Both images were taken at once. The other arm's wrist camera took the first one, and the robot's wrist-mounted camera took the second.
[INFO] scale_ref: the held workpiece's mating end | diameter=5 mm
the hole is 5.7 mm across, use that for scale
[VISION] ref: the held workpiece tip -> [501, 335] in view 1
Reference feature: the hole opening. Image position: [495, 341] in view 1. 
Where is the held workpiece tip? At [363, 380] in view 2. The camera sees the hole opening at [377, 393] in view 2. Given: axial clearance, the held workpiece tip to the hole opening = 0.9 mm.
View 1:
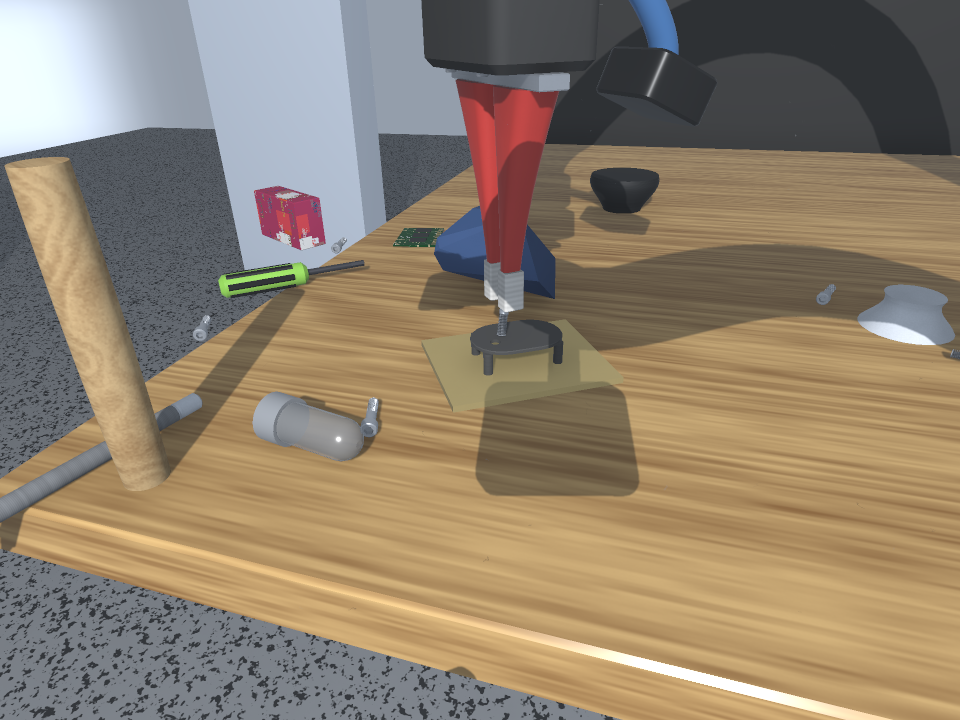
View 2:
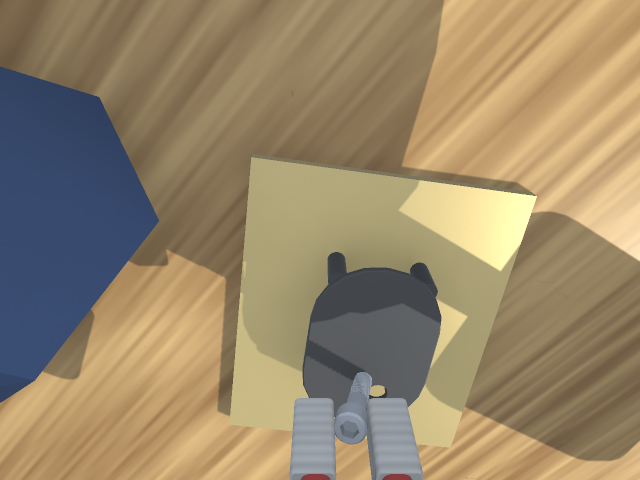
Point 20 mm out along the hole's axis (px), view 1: [495, 306]
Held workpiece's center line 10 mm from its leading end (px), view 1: [503, 316]
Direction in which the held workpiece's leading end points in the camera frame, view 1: [-0.11, 0.97, 0.20]
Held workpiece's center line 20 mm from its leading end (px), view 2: [352, 418]
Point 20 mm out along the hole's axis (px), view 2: [386, 452]
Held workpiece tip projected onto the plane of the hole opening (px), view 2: [363, 377]
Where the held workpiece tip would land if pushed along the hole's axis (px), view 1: [501, 336]
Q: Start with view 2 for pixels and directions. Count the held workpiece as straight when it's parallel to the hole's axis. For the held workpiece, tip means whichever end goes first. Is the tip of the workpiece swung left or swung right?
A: It's swung right.
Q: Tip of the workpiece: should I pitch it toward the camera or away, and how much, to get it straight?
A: Toward, 16°
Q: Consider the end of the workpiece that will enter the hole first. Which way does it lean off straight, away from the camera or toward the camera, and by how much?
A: Away from the camera, 16°
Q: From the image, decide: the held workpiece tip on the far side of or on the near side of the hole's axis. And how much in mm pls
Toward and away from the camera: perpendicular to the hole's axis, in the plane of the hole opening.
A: Near side, 6.0 mm
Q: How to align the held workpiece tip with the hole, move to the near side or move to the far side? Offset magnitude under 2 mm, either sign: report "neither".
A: Far side
